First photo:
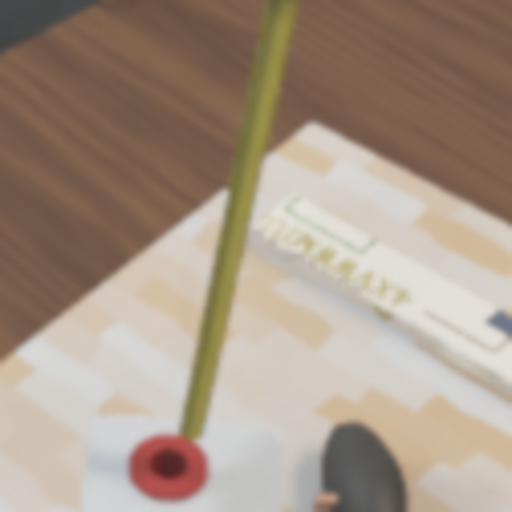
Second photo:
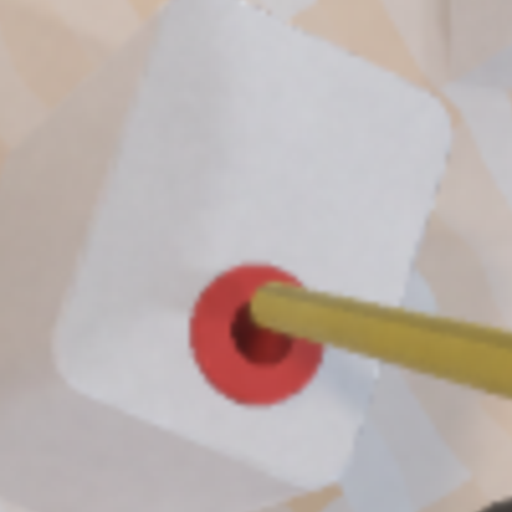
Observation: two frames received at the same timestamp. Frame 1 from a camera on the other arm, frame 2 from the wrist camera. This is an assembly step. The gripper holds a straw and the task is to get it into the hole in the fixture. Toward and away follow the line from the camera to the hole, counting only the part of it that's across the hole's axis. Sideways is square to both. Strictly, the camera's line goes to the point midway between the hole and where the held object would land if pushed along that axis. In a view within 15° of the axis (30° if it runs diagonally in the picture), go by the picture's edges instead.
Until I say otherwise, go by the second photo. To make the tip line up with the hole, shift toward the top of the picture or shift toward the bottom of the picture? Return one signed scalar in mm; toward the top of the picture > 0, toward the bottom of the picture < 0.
-1.9
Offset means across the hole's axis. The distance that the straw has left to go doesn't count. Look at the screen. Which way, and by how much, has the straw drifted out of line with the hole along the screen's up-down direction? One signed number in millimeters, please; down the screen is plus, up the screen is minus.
-1.9 mm
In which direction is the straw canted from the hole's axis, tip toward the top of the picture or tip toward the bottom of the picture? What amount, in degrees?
Up, 10.4°
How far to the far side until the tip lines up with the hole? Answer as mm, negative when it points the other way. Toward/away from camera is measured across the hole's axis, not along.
+2.5
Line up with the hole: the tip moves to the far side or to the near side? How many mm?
Far side, 2.5 mm
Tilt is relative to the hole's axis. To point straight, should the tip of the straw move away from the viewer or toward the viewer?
toward
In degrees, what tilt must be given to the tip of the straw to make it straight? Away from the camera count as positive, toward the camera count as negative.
-18.5°
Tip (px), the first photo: x=190, y=433
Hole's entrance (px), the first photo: x=168, y=463
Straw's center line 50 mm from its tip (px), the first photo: x=248, y=163
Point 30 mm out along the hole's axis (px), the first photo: x=183, y=355
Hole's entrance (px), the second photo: x=262, y=332
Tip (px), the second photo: x=273, y=305
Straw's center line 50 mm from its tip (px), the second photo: x=443, y=347
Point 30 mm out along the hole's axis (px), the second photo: x=413, y=254
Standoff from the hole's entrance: 8.7 mm
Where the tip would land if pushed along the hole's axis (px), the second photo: x=235, y=325
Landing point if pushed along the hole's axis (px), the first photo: x=186, y=462
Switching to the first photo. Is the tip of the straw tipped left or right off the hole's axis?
Left
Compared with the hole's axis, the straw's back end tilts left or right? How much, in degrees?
Right, 2.9°
